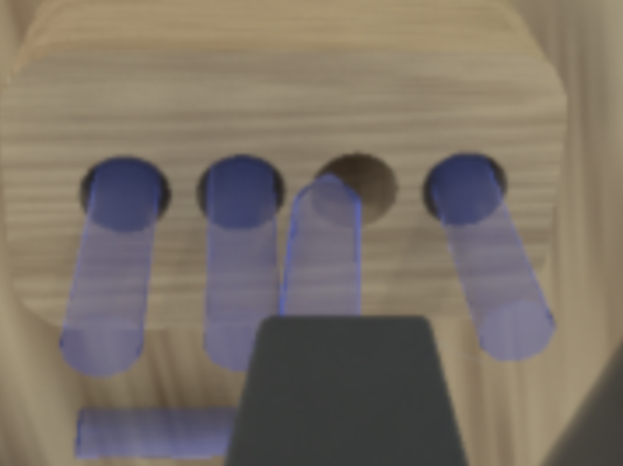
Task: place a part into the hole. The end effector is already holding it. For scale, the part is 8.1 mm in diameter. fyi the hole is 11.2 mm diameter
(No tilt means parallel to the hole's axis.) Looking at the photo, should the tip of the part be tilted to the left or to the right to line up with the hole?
To the left.

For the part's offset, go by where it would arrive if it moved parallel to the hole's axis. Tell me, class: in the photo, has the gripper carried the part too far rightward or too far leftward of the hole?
It has carried it too far leftward.

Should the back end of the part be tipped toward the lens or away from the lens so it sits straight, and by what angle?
Away from the lens, 7°

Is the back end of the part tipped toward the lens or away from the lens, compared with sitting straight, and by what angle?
Toward the lens, 7°

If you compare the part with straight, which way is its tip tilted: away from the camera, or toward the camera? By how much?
Away from the camera, 7 degrees

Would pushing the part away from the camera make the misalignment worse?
No
